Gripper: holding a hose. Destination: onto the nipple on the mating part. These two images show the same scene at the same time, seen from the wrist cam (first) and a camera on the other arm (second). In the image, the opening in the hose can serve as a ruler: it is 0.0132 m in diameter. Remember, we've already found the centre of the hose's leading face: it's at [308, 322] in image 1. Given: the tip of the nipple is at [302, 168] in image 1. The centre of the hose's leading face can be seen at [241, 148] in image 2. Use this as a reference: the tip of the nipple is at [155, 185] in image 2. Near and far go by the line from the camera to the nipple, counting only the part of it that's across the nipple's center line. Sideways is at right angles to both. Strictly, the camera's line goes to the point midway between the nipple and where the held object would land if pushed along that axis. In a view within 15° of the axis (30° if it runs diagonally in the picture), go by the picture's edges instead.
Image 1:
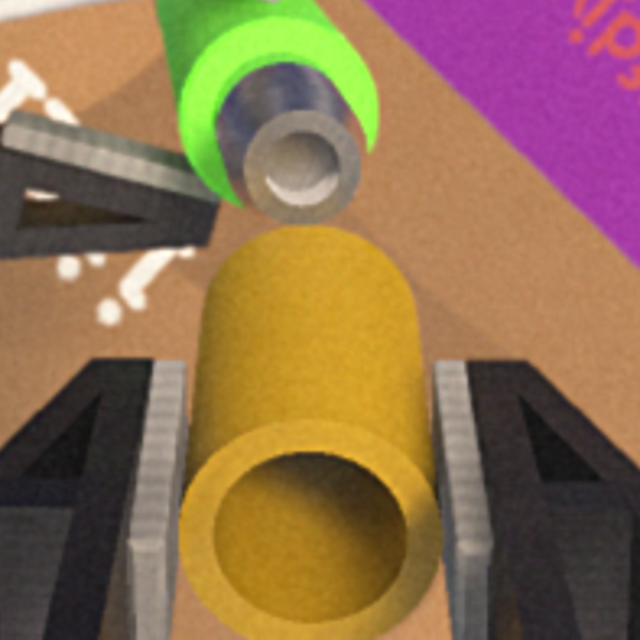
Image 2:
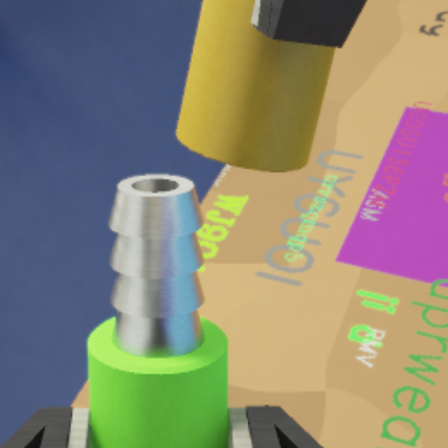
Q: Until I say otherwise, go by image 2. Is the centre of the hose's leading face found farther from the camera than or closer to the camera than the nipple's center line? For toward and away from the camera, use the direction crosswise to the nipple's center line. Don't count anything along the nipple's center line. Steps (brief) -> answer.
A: Image 2: leading end at [241, 148], nipple at [155, 185]
Image 1: leading end at [308, 322], nipple at [302, 168]
Let g be the gap along the axis, d the offset away from image 2's camera, and s the offset to the right in image 2
s ≈ 11.4 mm
In image 2 it looks 4.8 mm out along the axis: 0.96 g + 0.29 d - 0.01 s = 4.8
In image 1 it looks -5.0 mm across the axis (right is positive): 0.73 d - 0.69 s = -5.0
Solving: g = 3.9 mm, d = 3.9 mm
Final answer: farther
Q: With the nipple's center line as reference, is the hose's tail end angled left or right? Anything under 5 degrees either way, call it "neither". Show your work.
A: Leading end at [241, 148]
10 mm back along its center line: [257, 76]
If it were straight, that would be at [241, 74]
The difference has a component of 15.6 px right
At about 7.64 px/mm, that's 15.6 / 7.64 = 2.0 mm
Its tail end leans asin(2.0 / 10) = 12° that way, so its leading end points left
Final answer: right
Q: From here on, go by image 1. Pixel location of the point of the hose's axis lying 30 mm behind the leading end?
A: [310, 534]
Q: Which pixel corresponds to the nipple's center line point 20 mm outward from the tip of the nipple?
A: [331, 229]
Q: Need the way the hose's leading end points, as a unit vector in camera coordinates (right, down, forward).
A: [0.04, -0.24, 0.97]
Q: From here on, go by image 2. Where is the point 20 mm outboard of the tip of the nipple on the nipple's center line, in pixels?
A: [153, 34]
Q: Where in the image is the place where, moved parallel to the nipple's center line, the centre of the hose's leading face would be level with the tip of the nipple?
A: [241, 176]
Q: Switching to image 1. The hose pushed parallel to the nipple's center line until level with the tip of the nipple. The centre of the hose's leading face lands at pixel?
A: [303, 308]
